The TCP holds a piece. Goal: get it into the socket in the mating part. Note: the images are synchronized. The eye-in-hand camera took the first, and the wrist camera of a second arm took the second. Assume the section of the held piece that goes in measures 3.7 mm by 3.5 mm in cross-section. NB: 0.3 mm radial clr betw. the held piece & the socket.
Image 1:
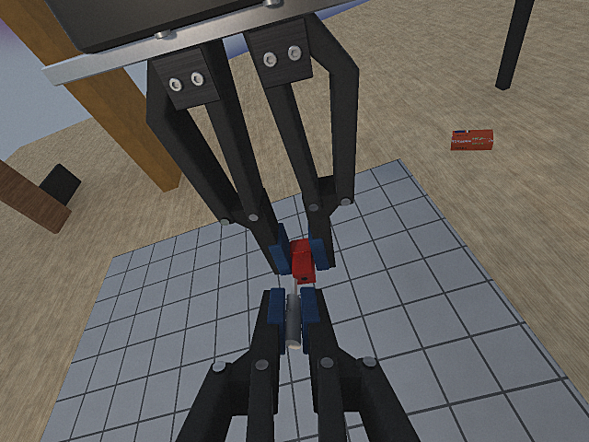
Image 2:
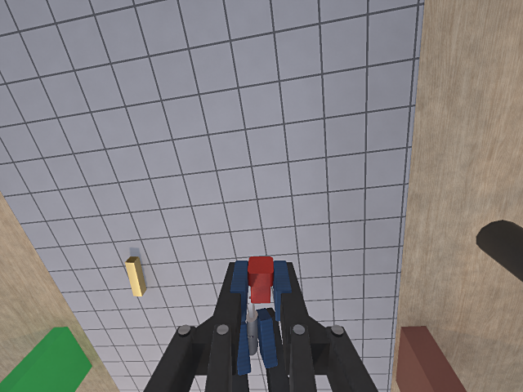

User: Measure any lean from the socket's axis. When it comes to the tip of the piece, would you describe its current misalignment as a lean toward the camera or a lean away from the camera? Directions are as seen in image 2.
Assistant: Away
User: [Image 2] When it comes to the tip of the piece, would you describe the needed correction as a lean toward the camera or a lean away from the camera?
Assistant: Toward
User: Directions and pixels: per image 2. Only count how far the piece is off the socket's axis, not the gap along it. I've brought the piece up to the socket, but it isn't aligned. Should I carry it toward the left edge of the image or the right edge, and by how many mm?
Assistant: The right edge, 5.9 mm
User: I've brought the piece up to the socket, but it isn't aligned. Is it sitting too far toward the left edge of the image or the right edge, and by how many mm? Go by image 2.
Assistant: The left edge, 5.9 mm
